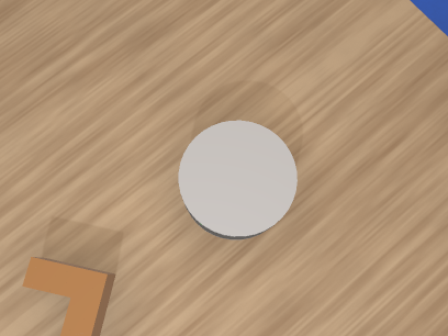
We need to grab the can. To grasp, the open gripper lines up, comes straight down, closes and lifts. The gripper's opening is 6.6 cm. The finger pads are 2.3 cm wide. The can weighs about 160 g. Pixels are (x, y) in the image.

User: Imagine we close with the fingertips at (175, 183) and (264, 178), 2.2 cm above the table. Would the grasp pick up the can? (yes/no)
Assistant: no
